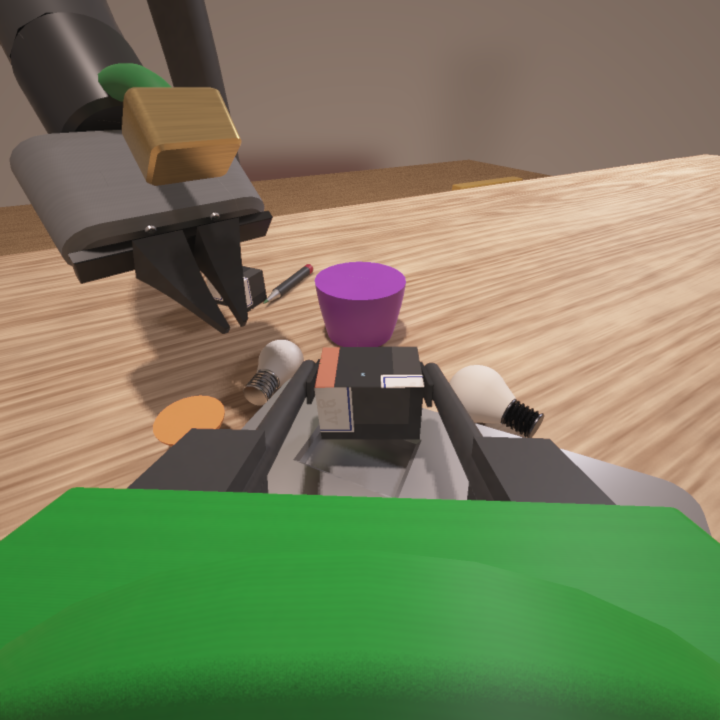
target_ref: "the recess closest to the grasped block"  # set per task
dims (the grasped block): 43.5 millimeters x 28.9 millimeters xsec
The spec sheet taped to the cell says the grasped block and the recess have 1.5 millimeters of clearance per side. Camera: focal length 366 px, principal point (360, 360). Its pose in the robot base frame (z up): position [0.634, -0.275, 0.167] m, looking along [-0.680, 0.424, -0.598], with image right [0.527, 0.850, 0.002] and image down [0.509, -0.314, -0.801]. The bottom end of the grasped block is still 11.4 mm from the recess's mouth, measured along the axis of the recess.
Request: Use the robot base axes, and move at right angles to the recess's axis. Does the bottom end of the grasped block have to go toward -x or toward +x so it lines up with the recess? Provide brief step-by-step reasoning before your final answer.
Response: Move to the right ≈ -5.2 mm, along [0.55, 0.84, 0.00]
Move away from the viewer ≈ -10.4 mm, along [-0.84, 0.55, 0.00]
x: -5.2 × 0.55 + -10.4 × -0.84 = 5.9 mm
Answer: +x

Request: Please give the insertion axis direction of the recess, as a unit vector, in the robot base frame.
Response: [0.00, 0.00, -1.00]

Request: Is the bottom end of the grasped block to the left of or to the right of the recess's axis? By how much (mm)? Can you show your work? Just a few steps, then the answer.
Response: Leading end at (370, 416), recess at (359, 449)
Gap along the axis ≈ 11.4 mm
Pushed straight in, it lands at (370, 433)
Its miss has a component of 10.8 px to the right
Scale that way ≈ 2.07 px/mm
Offset = 10.8 / 2.07 = 5.2 mm
Answer: 5.2 mm right

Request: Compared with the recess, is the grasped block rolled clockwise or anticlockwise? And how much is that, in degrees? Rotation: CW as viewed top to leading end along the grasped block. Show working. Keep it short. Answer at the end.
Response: Across its leading end, its midline runs from (325, 417) to (416, 416)
Matched to the recess, that would run from (330, 405) to (414, 429)
So it's rolled about 22° anticlockwise
Answer: 22° anticlockwise

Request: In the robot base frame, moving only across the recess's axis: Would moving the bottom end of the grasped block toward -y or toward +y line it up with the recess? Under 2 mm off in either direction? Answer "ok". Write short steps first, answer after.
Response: Move to the right ≈ -5.2 mm, along [0.55, 0.84, 0.00]
Move away from the viewer ≈ -10.4 mm, along [-0.84, 0.55, 0.00]
y: -5.2 × 0.84 + -10.4 × 0.55 = -10.1 mm
Answer: -y

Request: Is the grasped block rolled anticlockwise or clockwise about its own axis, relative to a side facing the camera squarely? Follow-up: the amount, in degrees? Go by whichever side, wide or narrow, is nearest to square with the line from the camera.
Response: 2° clockwise

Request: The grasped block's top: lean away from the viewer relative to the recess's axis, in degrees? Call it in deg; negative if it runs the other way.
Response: 1

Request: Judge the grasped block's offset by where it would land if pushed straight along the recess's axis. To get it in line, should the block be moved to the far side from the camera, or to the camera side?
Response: To the camera side, 10.4 mm.

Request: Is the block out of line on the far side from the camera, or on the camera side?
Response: On the far side from the camera, 10.4 mm.
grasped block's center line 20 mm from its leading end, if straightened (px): (371, 384)
